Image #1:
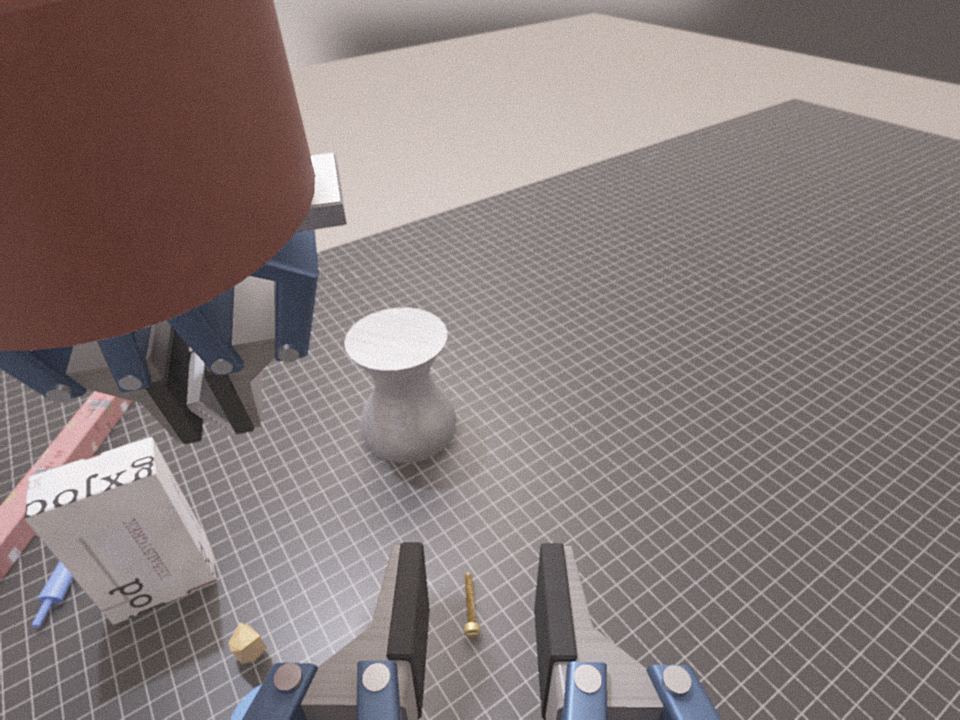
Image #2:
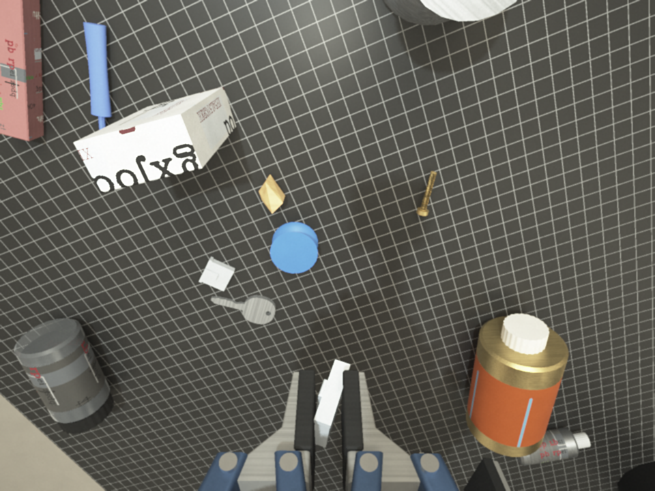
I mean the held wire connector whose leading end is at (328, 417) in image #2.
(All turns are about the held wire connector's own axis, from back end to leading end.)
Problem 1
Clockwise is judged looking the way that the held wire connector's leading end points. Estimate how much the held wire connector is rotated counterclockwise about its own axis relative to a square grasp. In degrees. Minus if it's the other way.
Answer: -18
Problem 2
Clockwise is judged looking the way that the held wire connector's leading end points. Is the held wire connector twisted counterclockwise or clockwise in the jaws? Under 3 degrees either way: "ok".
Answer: clockwise
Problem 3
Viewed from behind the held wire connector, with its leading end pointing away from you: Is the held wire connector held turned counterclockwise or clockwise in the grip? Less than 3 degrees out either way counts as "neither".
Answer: clockwise
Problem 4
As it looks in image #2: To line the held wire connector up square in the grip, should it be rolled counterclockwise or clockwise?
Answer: counterclockwise
